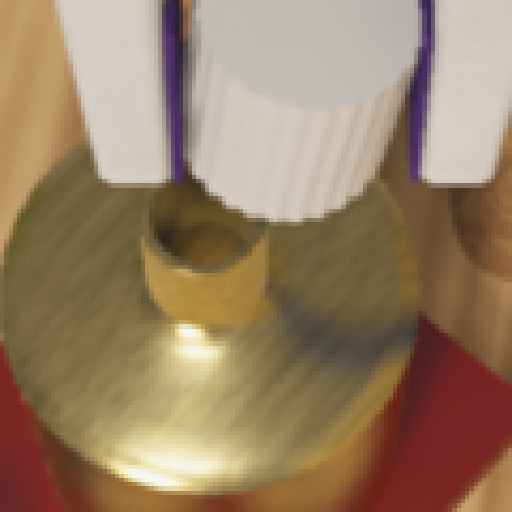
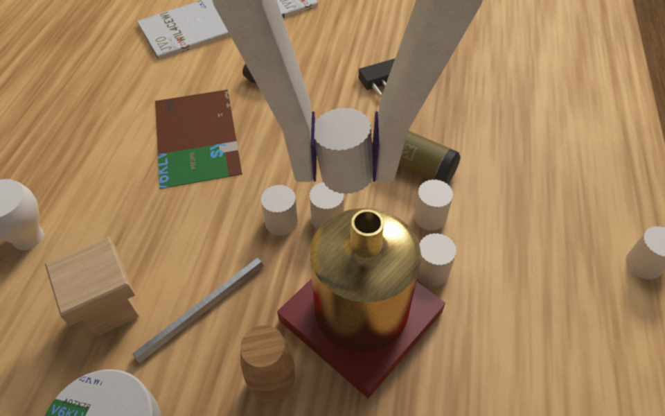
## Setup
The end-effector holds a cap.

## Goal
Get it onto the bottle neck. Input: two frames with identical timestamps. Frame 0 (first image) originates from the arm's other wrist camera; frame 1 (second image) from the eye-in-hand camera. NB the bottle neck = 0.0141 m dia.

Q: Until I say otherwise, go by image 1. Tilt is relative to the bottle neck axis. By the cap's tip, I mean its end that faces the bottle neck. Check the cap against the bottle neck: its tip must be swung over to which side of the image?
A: Right
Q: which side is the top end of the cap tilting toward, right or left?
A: right
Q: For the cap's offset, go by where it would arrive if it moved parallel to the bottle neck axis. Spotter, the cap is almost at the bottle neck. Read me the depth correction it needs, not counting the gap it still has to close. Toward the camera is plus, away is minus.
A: -2.9 mm
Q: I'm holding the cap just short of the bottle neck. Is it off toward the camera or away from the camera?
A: It's off toward the camera.
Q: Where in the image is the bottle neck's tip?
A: (202, 215)
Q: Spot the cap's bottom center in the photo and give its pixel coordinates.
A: (282, 124)
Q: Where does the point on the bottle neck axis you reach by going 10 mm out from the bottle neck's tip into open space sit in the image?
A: (199, 178)
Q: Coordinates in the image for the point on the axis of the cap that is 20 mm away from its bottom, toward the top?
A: (306, 26)
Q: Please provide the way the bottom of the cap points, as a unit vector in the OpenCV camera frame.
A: [-0.09, 0.36, 0.93]
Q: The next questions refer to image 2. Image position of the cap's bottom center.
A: (347, 172)
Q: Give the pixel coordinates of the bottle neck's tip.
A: (367, 222)
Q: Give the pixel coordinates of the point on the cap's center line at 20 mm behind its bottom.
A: (342, 136)
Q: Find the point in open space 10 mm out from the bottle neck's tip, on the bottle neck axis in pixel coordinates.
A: (368, 208)
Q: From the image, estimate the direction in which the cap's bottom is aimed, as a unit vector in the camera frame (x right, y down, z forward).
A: [0.11, 0.59, 0.80]
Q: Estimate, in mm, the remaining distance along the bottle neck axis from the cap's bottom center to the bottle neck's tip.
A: 28.9 mm
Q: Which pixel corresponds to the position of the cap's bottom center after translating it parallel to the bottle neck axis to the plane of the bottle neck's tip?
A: (346, 217)
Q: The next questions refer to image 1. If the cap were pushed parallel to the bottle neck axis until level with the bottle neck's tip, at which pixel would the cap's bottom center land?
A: (282, 236)
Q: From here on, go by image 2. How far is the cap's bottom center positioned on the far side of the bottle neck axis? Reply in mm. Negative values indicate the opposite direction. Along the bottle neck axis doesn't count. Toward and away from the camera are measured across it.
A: 2.0
